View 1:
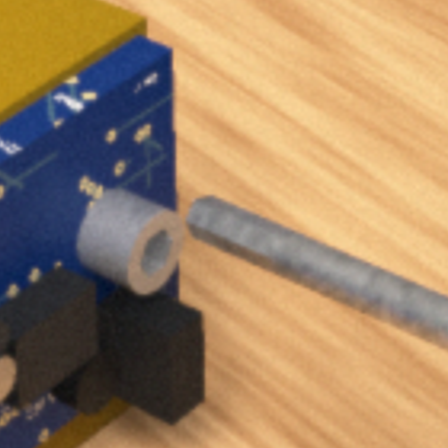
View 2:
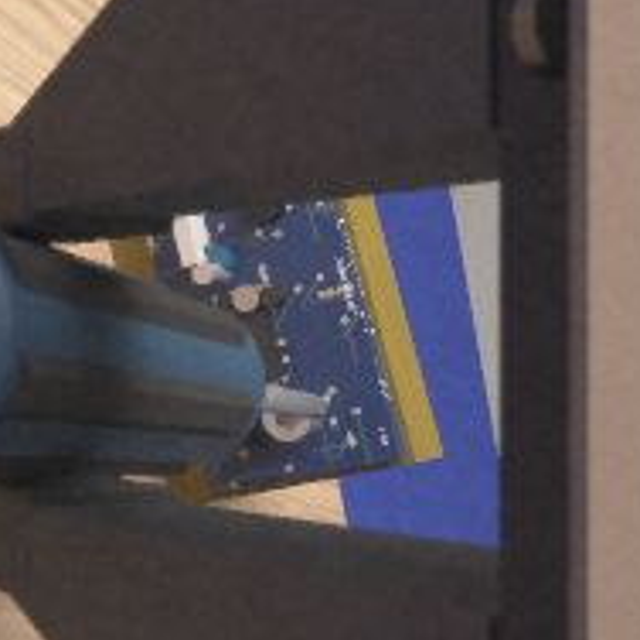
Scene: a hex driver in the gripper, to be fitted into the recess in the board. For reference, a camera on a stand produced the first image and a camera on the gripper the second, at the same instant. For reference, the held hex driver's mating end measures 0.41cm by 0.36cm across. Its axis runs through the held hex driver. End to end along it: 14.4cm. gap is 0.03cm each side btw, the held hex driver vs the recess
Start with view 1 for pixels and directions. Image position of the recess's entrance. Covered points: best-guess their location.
x=156, y=252
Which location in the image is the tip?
x=199, y=214
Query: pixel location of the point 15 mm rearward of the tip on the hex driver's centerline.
x=331, y=272
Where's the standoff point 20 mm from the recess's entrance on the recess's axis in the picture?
x=336, y=336
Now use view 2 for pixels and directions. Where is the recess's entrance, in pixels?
x=286, y=417
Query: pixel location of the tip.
x=316, y=407
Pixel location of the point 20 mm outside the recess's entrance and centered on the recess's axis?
x=247, y=421
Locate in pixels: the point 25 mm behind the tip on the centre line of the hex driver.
x=275, y=400
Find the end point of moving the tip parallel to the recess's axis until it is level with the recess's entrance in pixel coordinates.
x=325, y=406
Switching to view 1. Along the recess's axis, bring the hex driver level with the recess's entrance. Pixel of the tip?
x=152, y=194
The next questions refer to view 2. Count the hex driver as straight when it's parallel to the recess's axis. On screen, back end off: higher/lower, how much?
Higher, 4°
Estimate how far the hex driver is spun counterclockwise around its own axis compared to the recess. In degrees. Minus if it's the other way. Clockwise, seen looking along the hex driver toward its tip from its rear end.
-14
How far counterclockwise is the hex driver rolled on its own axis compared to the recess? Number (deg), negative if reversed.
-14
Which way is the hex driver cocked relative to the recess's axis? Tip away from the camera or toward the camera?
Away
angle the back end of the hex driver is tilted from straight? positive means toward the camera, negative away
+3°
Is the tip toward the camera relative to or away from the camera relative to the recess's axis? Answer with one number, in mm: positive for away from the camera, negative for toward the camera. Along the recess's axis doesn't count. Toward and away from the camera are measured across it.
-6.4
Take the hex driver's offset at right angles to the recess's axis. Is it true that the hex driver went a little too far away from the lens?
No
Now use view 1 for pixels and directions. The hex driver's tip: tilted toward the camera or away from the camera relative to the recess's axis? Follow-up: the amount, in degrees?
5° away
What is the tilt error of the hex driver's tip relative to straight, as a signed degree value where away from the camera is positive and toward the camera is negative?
+5°
